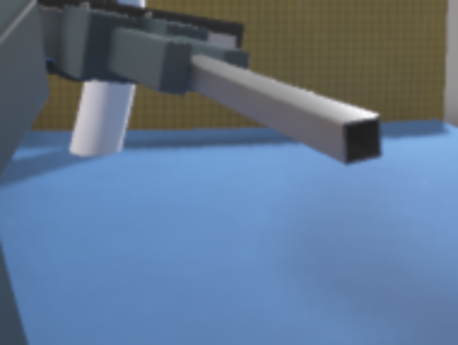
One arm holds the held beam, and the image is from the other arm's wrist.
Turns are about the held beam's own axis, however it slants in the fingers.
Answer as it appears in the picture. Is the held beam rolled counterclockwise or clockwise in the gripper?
Counterclockwise
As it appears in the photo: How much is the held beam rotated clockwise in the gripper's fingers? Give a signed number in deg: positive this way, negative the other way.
-15
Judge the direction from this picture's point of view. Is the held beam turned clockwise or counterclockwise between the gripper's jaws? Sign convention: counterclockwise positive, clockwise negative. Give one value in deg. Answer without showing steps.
15
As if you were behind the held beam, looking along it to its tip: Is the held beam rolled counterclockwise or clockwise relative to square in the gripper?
Clockwise
